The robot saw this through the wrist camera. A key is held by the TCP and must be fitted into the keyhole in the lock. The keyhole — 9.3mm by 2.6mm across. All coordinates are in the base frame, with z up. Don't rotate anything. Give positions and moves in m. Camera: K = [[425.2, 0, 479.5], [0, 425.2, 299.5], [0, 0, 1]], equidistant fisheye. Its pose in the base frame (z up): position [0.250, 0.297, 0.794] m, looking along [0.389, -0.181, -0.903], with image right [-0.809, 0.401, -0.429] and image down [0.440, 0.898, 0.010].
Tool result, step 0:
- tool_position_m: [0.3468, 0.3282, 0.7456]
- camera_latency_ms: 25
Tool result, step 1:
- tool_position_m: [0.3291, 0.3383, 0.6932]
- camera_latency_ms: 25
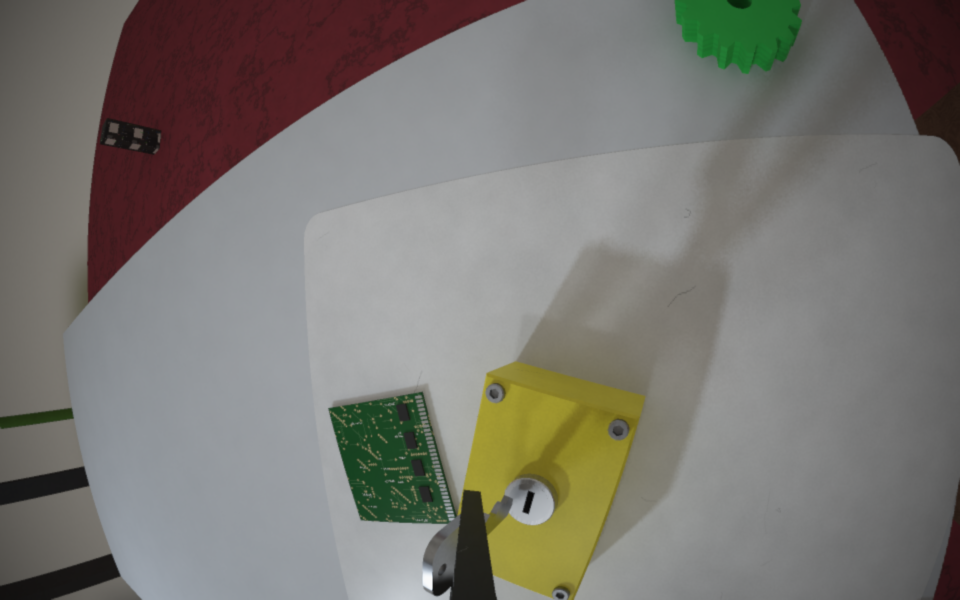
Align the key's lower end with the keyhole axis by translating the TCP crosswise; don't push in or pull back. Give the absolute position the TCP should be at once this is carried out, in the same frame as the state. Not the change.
[0.3246, 0.3419, 0.6932]
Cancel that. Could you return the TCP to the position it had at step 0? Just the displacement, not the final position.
[0.0177, -0.0101, 0.0524]
